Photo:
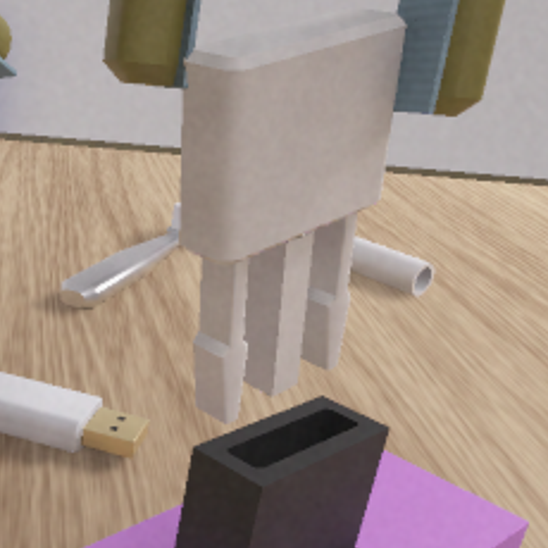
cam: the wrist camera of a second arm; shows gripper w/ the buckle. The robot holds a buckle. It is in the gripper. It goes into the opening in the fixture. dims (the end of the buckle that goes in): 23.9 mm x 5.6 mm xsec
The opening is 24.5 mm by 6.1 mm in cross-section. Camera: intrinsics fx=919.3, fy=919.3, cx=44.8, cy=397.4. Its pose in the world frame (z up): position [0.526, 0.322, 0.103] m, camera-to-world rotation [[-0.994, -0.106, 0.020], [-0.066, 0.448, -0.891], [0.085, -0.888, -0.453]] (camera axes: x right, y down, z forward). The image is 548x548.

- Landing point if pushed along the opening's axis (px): (253, 453)
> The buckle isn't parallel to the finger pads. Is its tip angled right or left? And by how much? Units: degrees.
Right, 11°
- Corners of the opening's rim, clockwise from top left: (223, 450), (327, 407), (361, 424), (258, 470)
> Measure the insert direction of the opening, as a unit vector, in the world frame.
[0.00, 0.00, -1.00]
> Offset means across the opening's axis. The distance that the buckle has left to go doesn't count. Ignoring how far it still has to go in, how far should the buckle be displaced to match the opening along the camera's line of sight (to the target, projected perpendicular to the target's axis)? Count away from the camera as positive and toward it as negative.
+7.9 mm
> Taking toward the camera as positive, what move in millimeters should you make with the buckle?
-7.9 mm
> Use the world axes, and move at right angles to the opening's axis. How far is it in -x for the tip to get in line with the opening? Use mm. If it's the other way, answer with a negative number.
6.9
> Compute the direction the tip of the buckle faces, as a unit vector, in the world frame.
[-0.14, -0.11, -0.98]
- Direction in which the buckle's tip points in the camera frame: [0.06, 0.84, 0.54]
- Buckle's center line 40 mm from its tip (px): (295, 72)
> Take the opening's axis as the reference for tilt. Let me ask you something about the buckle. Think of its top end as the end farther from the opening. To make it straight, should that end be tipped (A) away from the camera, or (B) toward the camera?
A
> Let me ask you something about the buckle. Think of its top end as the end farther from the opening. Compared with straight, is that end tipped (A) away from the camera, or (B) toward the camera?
B
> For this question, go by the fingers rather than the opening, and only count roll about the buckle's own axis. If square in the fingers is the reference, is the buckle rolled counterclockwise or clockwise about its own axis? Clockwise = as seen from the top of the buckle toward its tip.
Counterclockwise
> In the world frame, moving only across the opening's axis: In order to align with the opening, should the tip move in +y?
No
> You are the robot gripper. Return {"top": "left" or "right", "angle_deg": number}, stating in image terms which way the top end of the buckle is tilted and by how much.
{"top": "left", "angle_deg": 6}
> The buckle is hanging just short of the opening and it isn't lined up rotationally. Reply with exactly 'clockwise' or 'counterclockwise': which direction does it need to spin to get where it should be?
counterclockwise
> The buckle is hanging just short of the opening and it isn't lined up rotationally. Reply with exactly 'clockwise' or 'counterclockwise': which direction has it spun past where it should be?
clockwise
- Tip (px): (268, 385)
